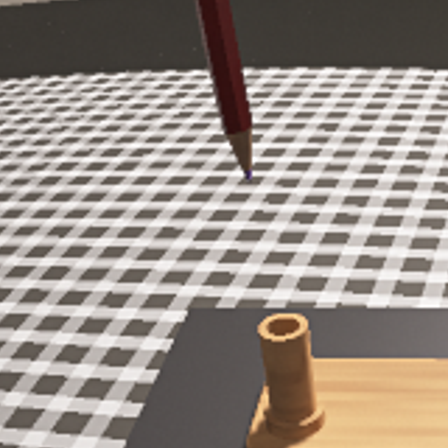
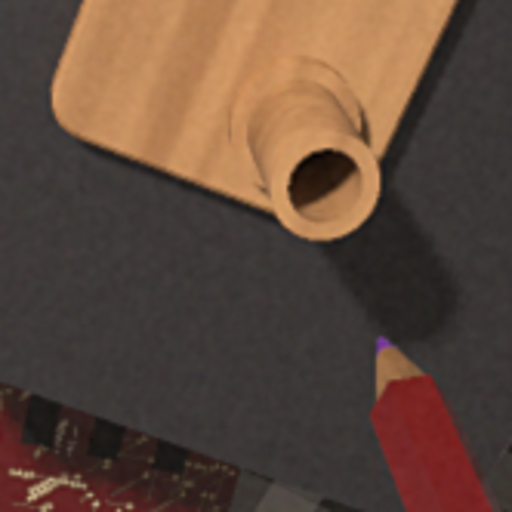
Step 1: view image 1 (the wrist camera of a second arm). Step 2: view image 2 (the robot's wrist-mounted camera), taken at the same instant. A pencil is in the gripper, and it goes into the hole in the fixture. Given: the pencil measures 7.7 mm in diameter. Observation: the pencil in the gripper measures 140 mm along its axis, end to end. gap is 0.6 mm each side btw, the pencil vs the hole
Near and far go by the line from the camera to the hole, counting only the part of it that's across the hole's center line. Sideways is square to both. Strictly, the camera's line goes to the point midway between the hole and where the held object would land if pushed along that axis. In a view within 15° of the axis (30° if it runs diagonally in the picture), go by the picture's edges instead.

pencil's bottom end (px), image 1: (249, 182)
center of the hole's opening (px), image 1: (283, 326)
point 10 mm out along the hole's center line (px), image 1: (278, 292)
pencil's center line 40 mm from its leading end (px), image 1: (215, 21)
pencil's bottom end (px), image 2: (381, 340)
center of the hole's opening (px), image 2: (325, 186)
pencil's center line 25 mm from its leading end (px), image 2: (434, 466)
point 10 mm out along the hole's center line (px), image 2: (338, 211)
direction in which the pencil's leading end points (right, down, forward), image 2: [-0.04, -0.59, 0.80]
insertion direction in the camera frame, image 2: [-0.01, -0.51, 0.86]
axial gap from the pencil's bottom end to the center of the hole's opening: 40.6 mm
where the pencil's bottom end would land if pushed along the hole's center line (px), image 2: (322, 219)
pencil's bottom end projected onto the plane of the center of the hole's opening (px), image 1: (267, 329)
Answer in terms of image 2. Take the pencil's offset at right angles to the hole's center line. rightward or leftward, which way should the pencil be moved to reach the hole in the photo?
rightward
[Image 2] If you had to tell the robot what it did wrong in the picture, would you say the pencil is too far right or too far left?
I'd say it's too far left.
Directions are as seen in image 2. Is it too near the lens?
No
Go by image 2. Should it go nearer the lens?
Yes
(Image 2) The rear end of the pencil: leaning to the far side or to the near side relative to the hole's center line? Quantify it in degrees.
far side, 5.7°
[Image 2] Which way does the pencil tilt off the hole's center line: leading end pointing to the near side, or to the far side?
near side
